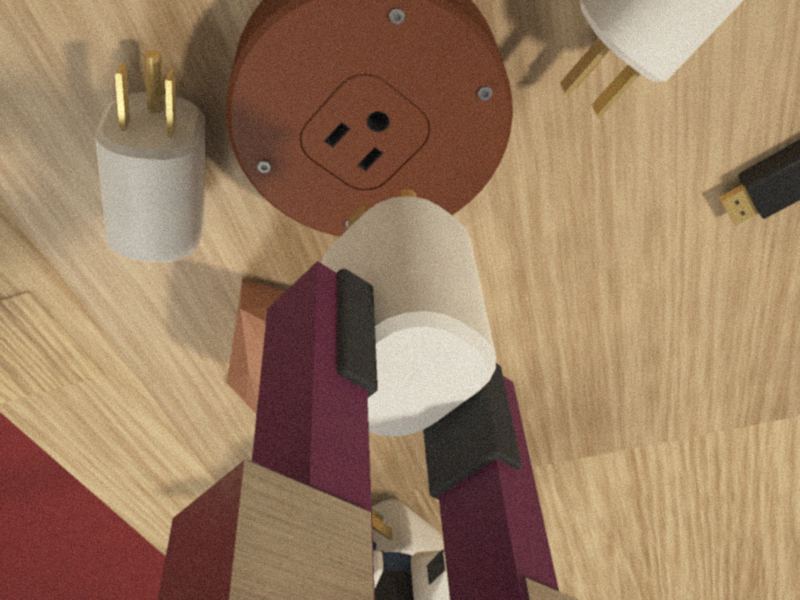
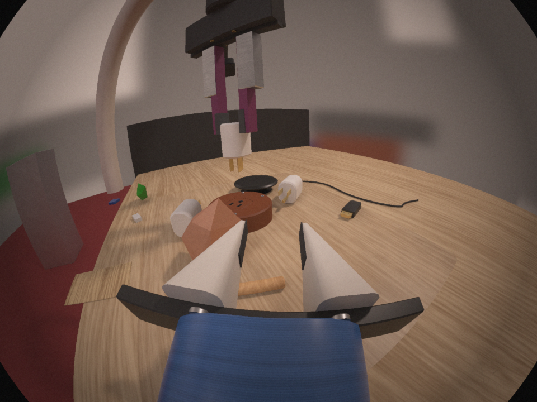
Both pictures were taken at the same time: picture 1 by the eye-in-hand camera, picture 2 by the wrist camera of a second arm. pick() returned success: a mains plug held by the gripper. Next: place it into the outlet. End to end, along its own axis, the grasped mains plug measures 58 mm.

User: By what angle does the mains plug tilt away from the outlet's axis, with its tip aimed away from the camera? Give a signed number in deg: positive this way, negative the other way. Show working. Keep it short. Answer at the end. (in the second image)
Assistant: If it were straight, the mains plug would be seen about 77° from end-on
It's seen about 77° from end-on
Its tail end leans 77 - 77 = 0°
Answer: 0
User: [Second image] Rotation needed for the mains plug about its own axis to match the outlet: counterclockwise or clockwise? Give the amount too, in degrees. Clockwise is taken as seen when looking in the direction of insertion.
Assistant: 0°
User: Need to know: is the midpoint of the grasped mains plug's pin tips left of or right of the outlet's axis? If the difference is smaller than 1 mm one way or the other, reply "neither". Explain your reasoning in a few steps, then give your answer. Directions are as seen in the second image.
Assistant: Tip at (238, 170), outlet at (237, 203)
Gap along the axis ≈ 41.8 mm
Pushed straight in, it lands at (241, 201)
Its miss has a component of 4.2 px right
Scale that way ≈ 0.78 px/mm
Offset = 4.2 / 0.78 = 5.4 mm
Answer: Right
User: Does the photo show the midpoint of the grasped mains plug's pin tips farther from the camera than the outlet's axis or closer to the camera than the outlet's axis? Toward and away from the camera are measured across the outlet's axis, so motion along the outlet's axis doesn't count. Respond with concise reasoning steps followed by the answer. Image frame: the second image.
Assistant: The second image: tip at (238, 170), outlet at (237, 203)
The first image: tip at (390, 211), outlet at (365, 135)
Let g be the gap along the axis, d the offset away from the second image's camera, and s the offset to the right in the second image
s ≈ 5.3 mm
In the second image it looks 39.6 mm out along the axis: 0.92 g + 0.39 d = 39.6
In the first image it looks 18.7 mm out along the axis: 0.5 g - 0.86 d + 0.03 s = 18.7
Solving: g = 41.9 mm, d = 2.8 mm
Answer: Farther
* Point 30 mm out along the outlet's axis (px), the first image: (368, 194)
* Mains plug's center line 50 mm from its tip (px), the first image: (404, 355)
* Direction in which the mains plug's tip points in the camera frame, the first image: [-0.08, -0.68, 0.73]
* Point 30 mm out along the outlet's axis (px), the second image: (235, 180)
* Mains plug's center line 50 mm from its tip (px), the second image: (235, 129)
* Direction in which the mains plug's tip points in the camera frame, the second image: [0.05, 0.93, 0.37]
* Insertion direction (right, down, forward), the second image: [0.05, 0.92, 0.38]
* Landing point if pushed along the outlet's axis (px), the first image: (383, 126)
